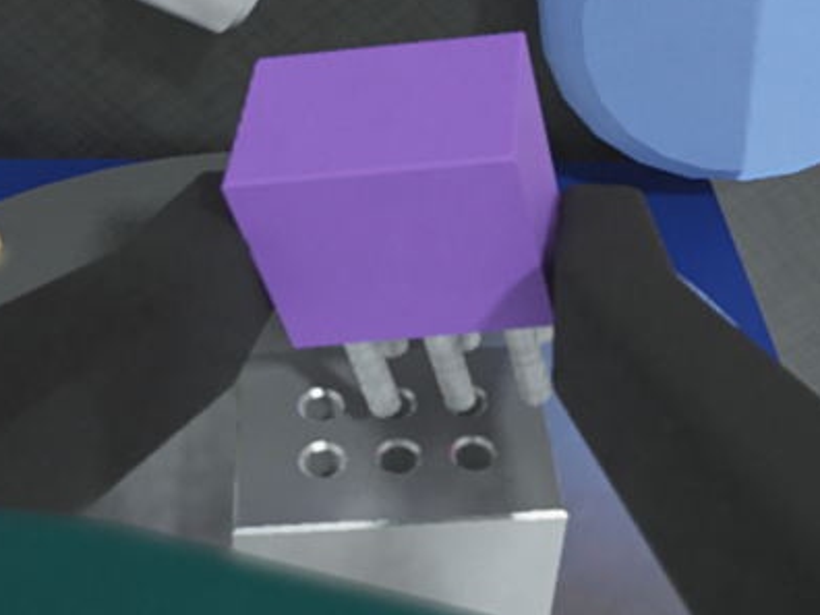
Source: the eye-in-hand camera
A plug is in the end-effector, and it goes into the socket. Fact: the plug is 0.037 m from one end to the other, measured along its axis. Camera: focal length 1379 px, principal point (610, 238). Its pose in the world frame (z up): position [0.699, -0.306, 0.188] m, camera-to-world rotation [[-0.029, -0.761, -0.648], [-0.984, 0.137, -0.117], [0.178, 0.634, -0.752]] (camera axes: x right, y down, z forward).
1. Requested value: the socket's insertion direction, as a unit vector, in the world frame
[-0.99, 0.17, 0.00]
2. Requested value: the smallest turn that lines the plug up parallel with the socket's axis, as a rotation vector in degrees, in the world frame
[1, 5, -16]
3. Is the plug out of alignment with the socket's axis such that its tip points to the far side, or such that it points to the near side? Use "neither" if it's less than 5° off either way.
far side
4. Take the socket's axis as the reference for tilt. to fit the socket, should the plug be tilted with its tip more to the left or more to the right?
left
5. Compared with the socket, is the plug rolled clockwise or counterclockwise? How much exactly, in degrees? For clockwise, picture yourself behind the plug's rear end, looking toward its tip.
clockwise, 10.1°
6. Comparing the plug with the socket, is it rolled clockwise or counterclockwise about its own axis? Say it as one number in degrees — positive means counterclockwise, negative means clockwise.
-10.1
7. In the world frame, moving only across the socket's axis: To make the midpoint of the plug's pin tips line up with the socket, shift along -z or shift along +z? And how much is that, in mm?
+z, 0.1 mm
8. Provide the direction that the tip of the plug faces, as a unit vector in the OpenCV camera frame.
[0.12, 0.69, 0.72]
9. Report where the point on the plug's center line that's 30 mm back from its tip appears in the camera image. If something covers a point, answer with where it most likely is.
(397, 164)
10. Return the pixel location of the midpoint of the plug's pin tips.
(463, 369)
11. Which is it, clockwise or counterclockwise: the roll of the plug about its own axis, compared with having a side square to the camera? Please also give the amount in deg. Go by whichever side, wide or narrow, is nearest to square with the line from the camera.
clockwise, 17.8°
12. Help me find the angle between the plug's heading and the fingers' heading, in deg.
64.8°
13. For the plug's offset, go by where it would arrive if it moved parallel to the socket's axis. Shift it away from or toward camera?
Toward
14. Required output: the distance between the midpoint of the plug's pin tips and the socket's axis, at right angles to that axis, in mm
6.7 mm
